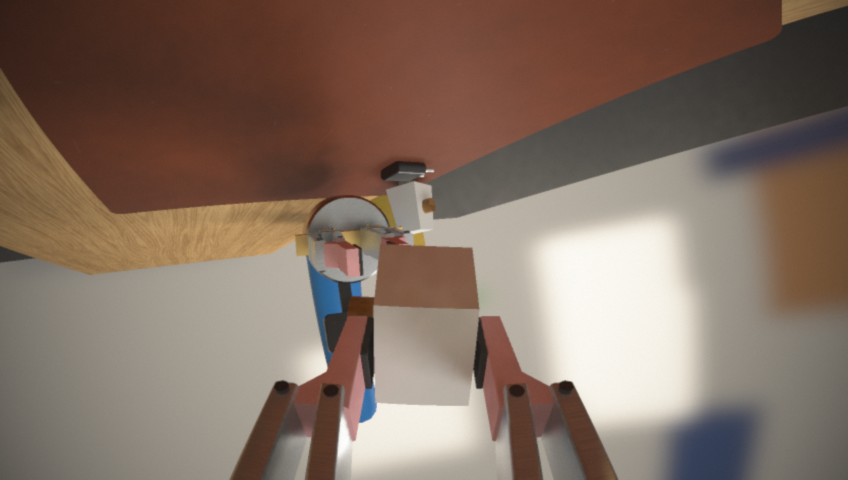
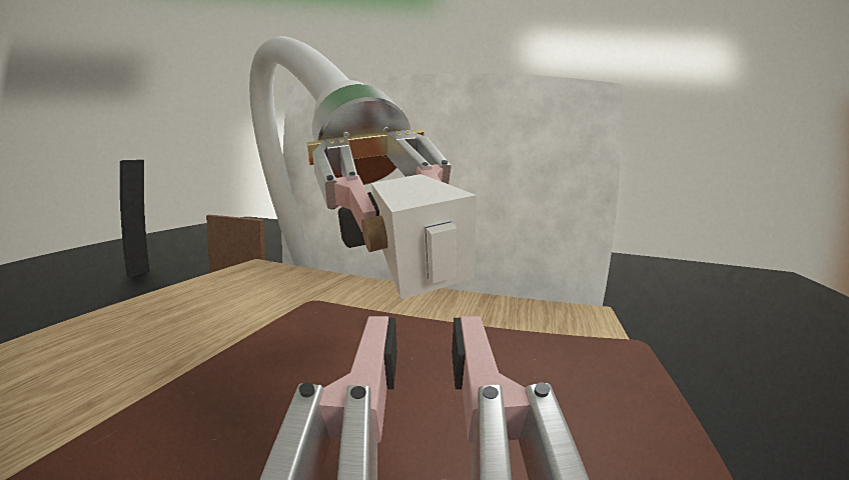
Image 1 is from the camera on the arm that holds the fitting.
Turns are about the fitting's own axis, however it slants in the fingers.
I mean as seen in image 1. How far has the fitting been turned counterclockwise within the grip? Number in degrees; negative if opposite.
-2.3
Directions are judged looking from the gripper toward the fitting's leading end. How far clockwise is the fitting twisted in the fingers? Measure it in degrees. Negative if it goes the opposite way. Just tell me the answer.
+2.3
